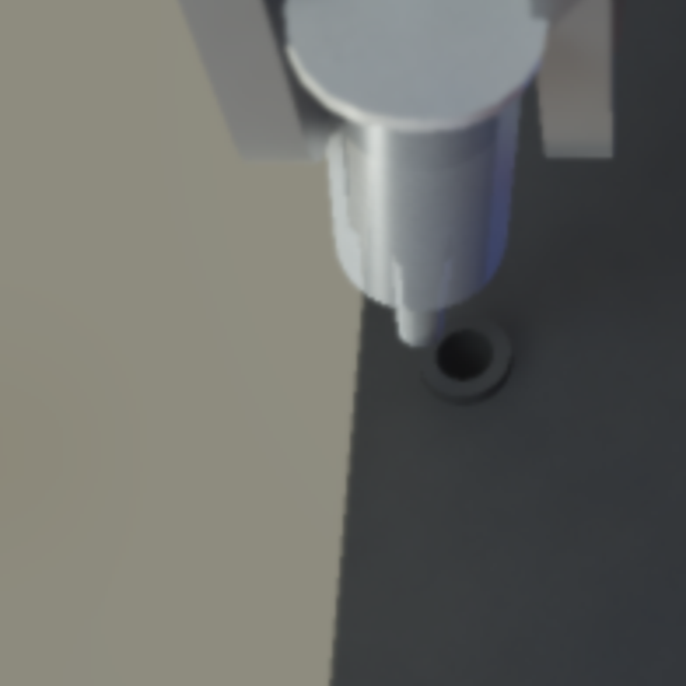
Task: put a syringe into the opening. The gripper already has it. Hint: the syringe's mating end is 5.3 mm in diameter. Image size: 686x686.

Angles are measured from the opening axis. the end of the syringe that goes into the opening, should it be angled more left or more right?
right

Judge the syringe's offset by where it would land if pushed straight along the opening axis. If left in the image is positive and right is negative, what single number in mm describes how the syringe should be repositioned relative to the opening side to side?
-4 mm

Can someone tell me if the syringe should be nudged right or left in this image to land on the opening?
It should be nudged right.

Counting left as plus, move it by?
-4 mm

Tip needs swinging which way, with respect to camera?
Toward the camera.
